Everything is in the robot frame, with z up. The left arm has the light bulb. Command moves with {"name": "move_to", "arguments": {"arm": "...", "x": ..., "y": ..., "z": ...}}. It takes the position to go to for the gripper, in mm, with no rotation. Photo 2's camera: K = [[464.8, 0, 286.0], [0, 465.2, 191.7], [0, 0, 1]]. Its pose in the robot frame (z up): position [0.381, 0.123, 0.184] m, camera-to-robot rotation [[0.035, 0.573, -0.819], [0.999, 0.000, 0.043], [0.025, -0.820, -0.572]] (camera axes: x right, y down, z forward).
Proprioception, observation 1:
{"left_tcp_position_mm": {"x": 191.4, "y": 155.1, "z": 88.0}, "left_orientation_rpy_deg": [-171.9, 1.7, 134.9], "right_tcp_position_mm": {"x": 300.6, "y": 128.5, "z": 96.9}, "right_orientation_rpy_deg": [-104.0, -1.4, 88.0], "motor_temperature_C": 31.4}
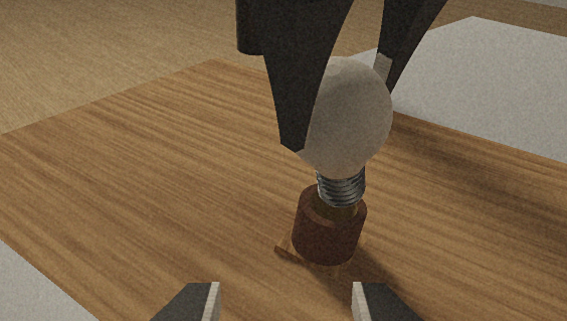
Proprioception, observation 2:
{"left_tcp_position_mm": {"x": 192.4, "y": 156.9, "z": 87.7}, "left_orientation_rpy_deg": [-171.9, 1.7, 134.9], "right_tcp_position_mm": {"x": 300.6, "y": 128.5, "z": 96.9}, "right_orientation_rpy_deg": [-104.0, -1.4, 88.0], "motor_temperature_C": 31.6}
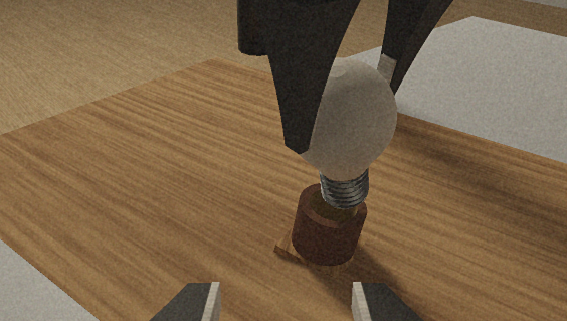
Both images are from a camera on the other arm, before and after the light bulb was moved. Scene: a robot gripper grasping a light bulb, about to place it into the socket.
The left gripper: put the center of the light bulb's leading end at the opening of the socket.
{"name": "move_to", "arguments": {"arm": "left", "x": 192.5, "y": 151.2, "z": 79.0}}
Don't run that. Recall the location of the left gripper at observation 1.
{"x": 191.4, "y": 155.1, "z": 88.0}
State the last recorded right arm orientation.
[-104.0, -1.4, 88.0]
